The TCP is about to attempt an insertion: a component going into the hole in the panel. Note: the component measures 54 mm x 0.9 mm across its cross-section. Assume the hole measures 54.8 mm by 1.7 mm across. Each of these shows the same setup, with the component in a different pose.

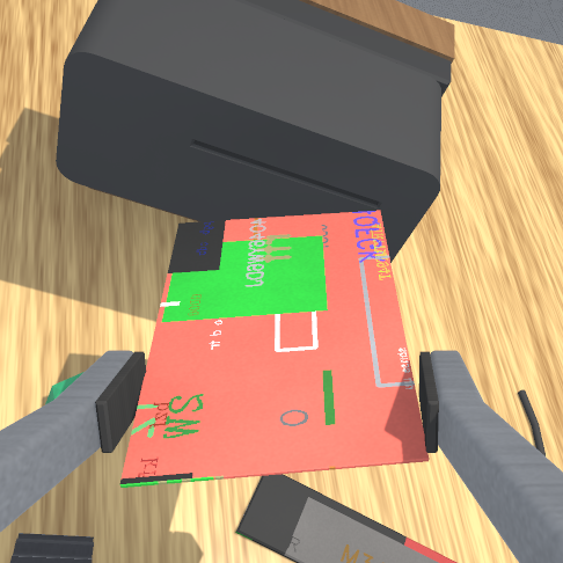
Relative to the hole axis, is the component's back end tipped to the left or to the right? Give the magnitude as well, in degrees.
right, 5°

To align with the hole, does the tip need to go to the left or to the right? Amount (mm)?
0.0 mm

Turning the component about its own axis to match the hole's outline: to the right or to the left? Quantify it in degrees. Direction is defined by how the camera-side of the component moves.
right, 23°

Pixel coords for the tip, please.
[280, 217]

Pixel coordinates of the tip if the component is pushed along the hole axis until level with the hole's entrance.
[288, 175]

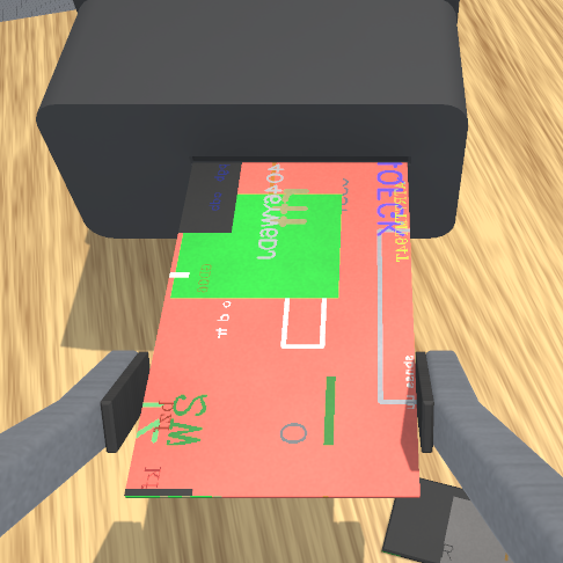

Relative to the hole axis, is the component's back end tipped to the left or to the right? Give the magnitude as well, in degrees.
0°

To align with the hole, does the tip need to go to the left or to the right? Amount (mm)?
0.0 mm

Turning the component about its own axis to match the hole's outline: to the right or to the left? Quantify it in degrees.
0°

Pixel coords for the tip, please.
[300, 163]

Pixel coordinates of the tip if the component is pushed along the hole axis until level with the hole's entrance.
[300, 160]

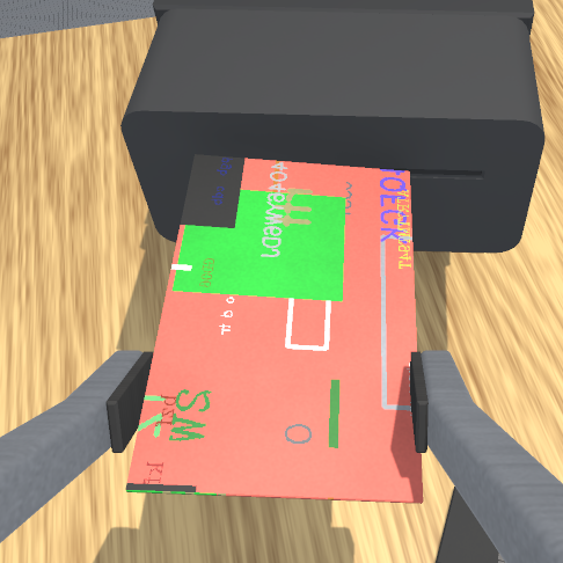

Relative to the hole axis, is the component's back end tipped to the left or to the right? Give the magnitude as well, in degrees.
right, 2°

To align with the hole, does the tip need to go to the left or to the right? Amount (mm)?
right, 18.2 mm

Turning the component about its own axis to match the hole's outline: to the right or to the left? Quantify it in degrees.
left, 6°

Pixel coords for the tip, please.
[303, 163]

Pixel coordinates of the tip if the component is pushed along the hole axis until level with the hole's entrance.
[304, 160]

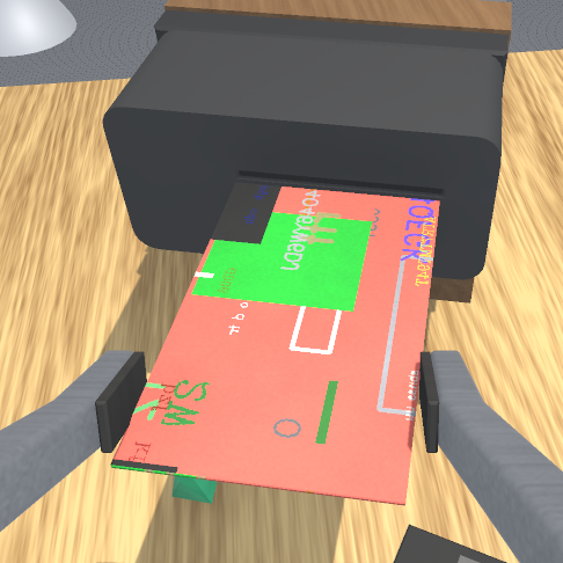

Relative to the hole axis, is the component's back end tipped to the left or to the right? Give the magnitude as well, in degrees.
0°

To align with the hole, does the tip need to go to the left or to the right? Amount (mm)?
0.0 mm

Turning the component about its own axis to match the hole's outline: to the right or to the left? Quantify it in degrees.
0°

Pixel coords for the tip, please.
[336, 192]

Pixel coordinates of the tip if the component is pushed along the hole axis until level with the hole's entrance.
[339, 183]

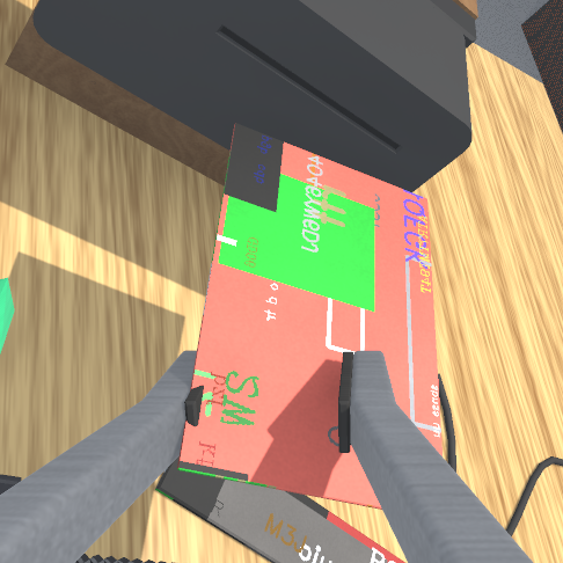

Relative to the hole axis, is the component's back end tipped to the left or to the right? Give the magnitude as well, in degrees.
right, 2°

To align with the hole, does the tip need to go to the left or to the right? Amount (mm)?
left, 7.0 mm

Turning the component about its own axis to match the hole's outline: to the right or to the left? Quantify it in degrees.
right, 11°

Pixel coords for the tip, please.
[336, 163]

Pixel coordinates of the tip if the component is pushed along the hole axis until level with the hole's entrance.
[339, 130]

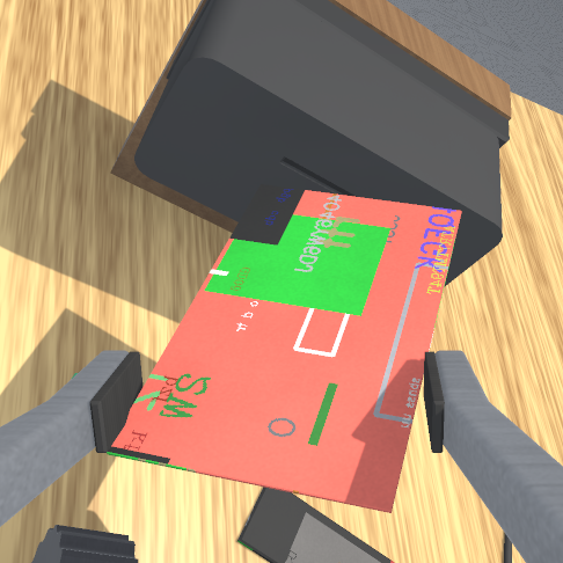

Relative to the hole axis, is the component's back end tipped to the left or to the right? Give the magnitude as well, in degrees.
left, 9°

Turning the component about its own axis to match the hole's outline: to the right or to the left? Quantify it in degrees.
right, 36°

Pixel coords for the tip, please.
[359, 197]

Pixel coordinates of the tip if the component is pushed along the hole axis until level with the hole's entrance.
[364, 157]

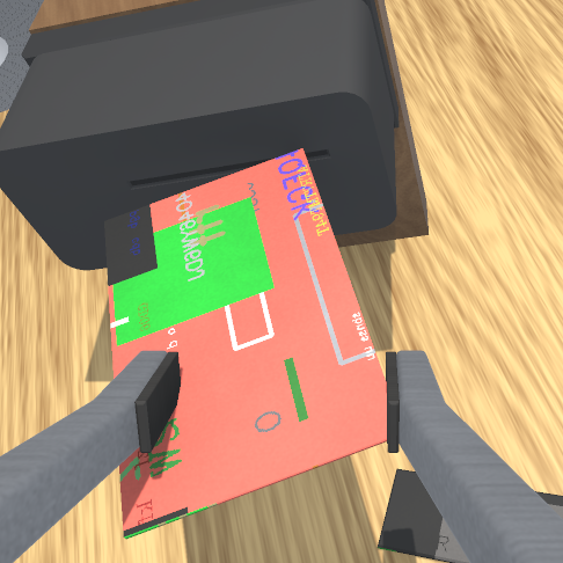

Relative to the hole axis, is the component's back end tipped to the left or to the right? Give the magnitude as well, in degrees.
right, 14°

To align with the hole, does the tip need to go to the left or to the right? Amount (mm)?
right, 4.8 mm

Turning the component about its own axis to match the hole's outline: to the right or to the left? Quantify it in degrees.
right, 1°

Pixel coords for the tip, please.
[204, 185]

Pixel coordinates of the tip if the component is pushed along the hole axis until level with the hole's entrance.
[208, 165]

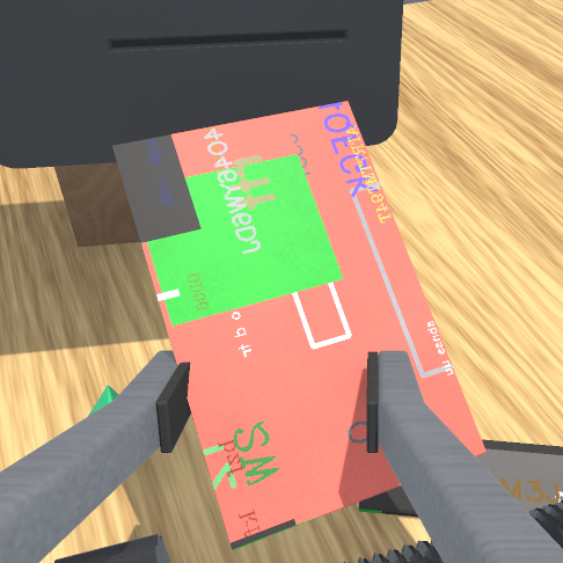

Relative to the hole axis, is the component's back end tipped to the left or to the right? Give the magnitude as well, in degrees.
right, 14°

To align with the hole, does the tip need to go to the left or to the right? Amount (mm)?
0.0 mm

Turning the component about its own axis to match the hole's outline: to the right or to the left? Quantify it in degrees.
left, 4°

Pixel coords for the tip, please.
[236, 122]

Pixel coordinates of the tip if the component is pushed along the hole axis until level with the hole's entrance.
[233, 81]
